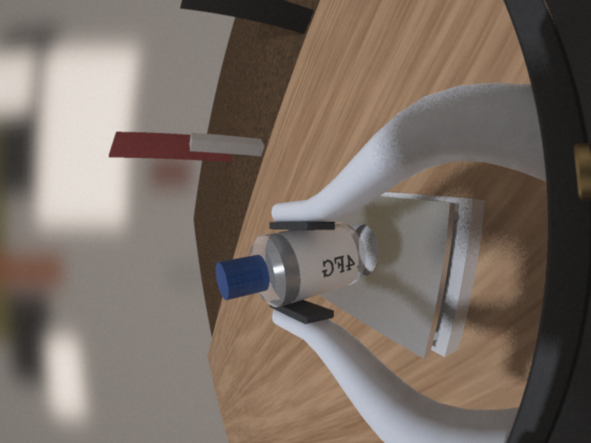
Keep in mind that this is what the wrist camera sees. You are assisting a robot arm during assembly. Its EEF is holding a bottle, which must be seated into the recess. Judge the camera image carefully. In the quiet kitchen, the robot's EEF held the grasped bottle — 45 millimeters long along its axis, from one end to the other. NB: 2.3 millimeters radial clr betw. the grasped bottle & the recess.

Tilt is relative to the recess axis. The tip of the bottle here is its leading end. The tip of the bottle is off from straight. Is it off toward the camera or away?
away
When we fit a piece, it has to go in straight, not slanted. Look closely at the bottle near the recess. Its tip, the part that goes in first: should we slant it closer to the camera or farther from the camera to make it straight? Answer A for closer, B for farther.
A
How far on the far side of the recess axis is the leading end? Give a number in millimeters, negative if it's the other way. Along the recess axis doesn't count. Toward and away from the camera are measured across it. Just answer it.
-31
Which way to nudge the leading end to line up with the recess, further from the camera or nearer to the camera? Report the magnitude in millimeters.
further, 31 mm
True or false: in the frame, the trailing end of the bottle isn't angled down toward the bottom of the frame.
False
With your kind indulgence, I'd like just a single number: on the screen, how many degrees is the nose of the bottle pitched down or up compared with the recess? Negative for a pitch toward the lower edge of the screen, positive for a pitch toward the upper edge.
+8°
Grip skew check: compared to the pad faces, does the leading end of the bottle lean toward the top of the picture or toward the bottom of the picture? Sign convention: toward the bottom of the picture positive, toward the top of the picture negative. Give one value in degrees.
-8
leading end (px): (347, 252)
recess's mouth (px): (360, 250)
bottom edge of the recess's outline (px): (361, 276)
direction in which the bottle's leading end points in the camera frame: [0.85, -0.13, 0.50]
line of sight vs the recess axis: 51 degrees
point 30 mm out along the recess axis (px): (306, 253)
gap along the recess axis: 31 mm
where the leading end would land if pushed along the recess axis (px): (407, 248)
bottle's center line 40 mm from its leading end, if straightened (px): (232, 258)
